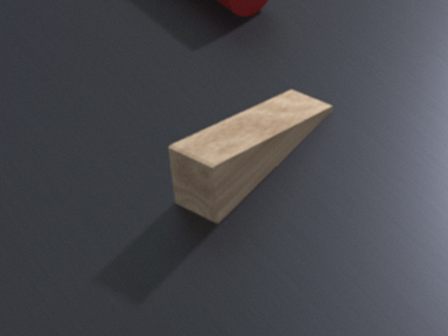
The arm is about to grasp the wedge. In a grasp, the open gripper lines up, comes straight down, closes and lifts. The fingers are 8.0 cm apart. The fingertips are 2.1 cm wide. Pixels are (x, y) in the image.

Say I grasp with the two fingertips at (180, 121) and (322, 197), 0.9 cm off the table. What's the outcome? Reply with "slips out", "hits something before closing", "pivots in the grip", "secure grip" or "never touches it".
secure grip
